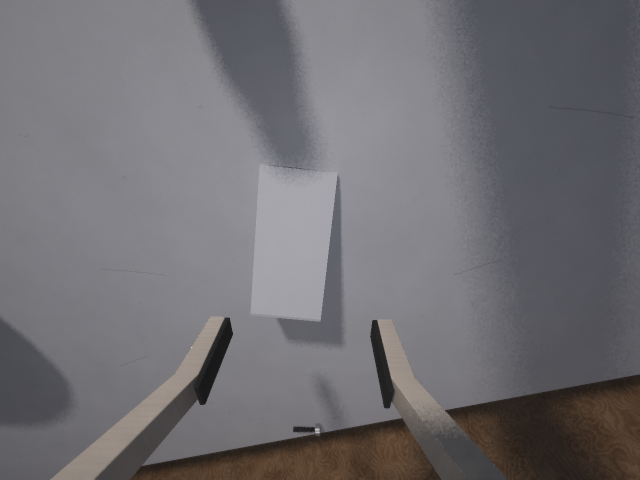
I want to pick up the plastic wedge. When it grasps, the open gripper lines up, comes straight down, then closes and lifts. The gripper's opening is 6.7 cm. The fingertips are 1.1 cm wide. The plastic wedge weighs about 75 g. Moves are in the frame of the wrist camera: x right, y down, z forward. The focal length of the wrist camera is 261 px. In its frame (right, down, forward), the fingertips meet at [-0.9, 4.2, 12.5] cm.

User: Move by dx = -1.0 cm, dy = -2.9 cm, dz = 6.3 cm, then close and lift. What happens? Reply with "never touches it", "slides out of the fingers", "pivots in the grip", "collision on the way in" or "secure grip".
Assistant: secure grip

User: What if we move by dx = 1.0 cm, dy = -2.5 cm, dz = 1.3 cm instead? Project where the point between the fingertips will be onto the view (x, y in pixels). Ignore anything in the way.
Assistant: [321, 272]

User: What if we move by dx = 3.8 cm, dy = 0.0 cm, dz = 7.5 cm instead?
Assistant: [357, 294]
